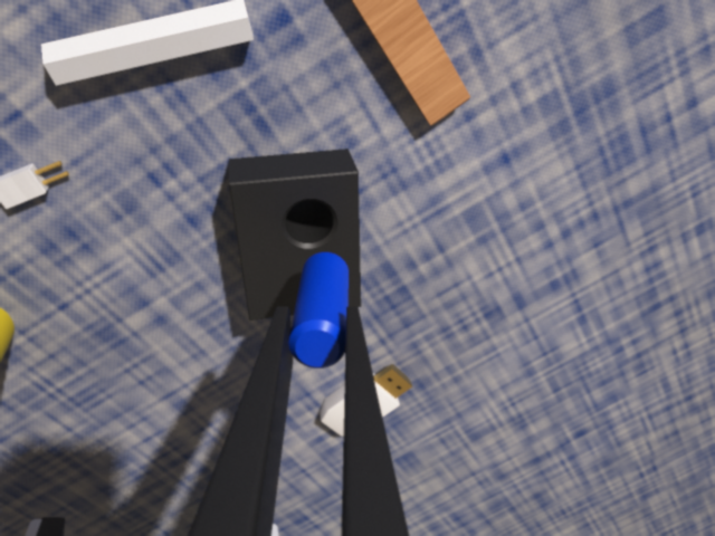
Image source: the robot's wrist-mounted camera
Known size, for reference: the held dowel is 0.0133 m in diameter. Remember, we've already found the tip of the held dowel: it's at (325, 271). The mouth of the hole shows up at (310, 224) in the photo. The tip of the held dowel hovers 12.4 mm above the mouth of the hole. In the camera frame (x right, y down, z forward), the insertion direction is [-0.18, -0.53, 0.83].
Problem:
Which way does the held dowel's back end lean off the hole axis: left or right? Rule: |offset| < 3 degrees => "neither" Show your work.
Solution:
Tip at (325, 271)
30 mm back along its center line: (319, 324)
If it were straight, that would be at (341, 335)
The difference has a component of 18.6 px left
At about 4.08 px/mm, that's 18.6 / 4.08 = 4.6 mm
Its back end leans asin(4.6 / 30) = 9° that way, so its tip points right
Final answer: Left

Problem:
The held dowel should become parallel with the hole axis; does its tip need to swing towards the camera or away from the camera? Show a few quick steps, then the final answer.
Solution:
Tip at (325, 271)
30 mm back along its center line: (319, 324)
If it were straight, that would be at (341, 335)
The difference has a component of 14.2 px towards the camera
At about 3.18 px/mm, that's 14.2 / 3.18 = 4.5 mm
Its back end leans asin(4.5 / 30) = 9° that way, so its tip points away from the camera
Final answer: Towards

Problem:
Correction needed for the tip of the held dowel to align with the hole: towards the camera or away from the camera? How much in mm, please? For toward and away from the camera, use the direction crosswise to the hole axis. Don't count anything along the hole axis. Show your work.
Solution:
Tip at (325, 271), hole at (310, 224)
Gap along the axis ≈ 12.4 mm
Pushed straight in, it lands at (320, 249)
Its miss has a component of 27.0 px away from the camera
Scale that way ≈ 2.87 px/mm
Offset = 27.0 / 2.87 = 9.4 mm
Final answer: 9.4 mm towards

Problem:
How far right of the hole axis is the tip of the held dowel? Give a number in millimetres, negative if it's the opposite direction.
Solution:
1.3
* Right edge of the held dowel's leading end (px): (342, 268)
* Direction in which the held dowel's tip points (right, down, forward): [0.00, -0.43, 0.90]
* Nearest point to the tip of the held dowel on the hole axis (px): (314, 244)
